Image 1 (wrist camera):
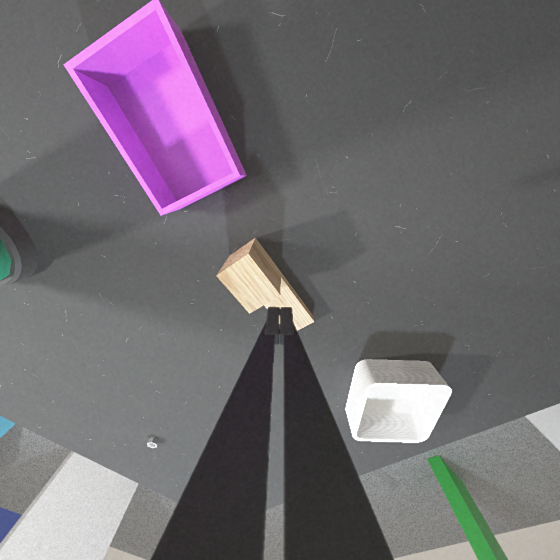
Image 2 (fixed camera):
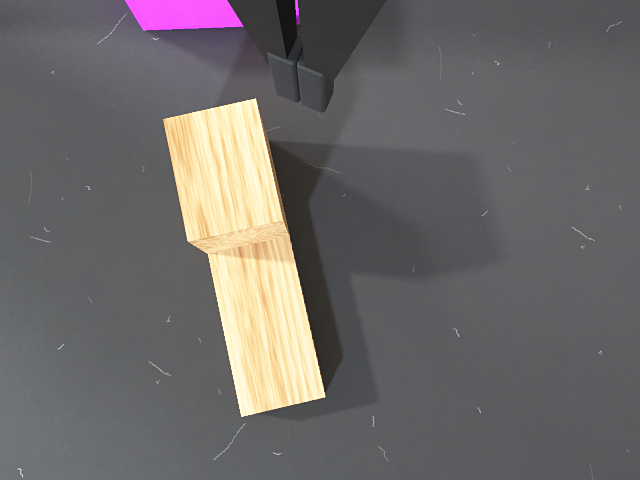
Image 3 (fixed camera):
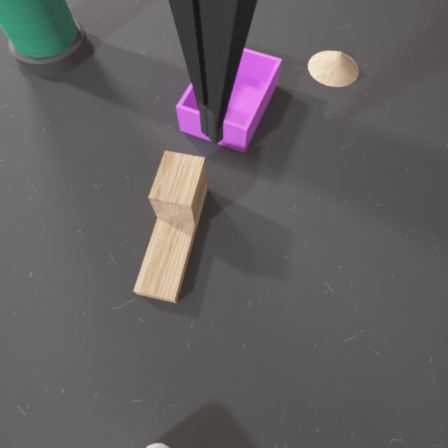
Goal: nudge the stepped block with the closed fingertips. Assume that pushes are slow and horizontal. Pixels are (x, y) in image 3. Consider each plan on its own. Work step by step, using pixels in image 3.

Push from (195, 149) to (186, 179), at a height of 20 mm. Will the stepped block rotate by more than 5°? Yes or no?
Center of mass: (177, 210)
The line of the push goes through the center of mass.
That leaves almost no lever to turn it.
Answer: No

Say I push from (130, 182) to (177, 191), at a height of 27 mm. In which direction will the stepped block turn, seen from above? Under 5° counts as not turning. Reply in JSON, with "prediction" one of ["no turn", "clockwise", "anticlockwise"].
Center of mass: (177, 210)
Looking along the push, its line passes 16 mm left of the center of mass.
Pushing on the left turns it clockwise.
Answer: {"prediction": "clockwise"}

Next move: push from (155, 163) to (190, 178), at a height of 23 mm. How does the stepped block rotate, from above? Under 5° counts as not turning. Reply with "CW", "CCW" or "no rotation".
Center of mass: (177, 210)
Looking along the push, its line passes 34 mm left of the center of mass.
Pushing on the left turns it clockwise.
Answer: CW
